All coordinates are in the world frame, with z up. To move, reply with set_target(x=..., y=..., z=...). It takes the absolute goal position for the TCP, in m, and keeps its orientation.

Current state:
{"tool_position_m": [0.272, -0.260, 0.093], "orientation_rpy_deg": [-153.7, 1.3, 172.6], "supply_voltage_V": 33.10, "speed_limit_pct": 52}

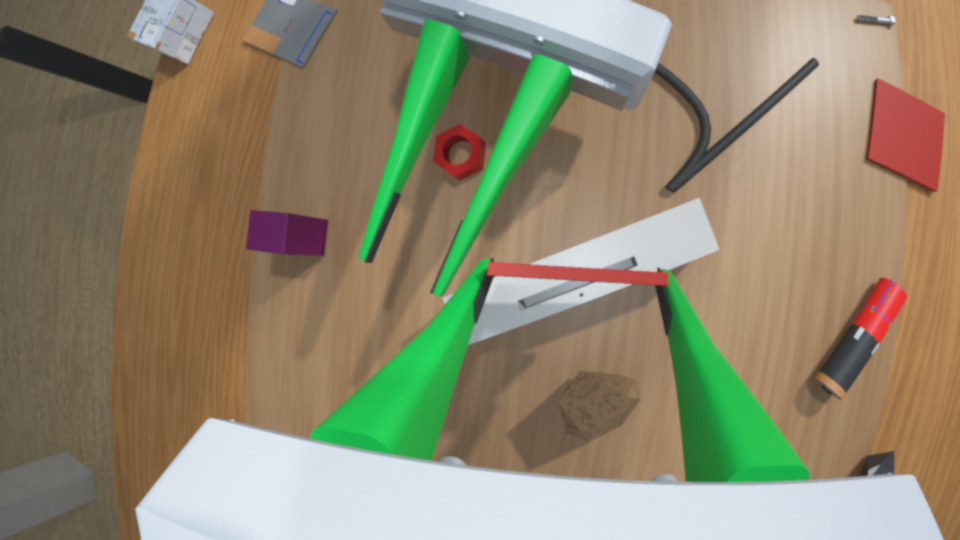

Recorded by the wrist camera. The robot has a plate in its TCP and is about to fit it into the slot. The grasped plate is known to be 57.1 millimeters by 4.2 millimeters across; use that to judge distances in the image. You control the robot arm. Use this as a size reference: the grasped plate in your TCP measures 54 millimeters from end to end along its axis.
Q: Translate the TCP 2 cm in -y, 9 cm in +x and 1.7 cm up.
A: set_target(x=0.362, y=-0.280, z=0.110)

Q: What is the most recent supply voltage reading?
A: 33.10 V
